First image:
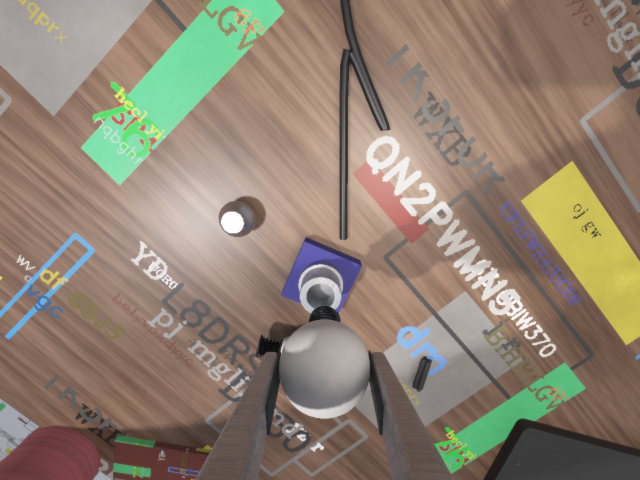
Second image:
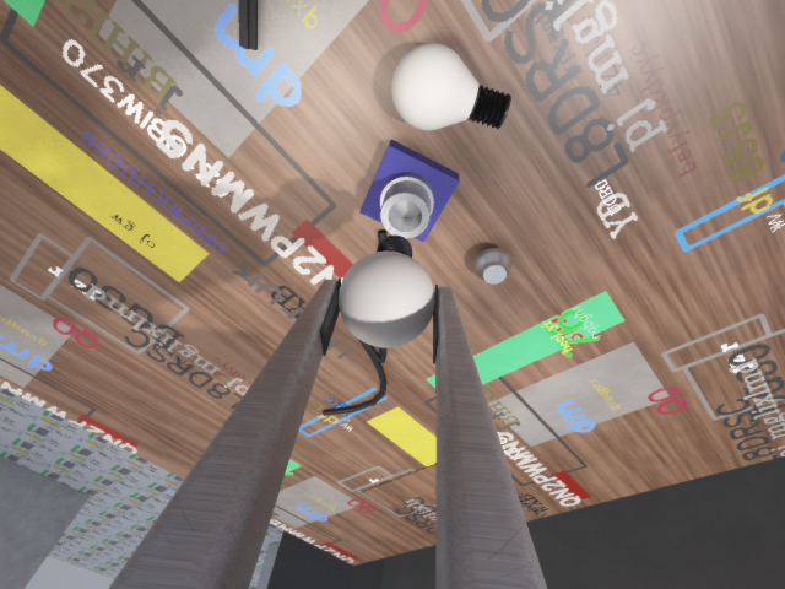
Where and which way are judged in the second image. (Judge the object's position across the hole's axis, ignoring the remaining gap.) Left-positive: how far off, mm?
2.4 mm
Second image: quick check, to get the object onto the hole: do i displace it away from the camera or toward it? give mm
toward the camera, 2.3 mm
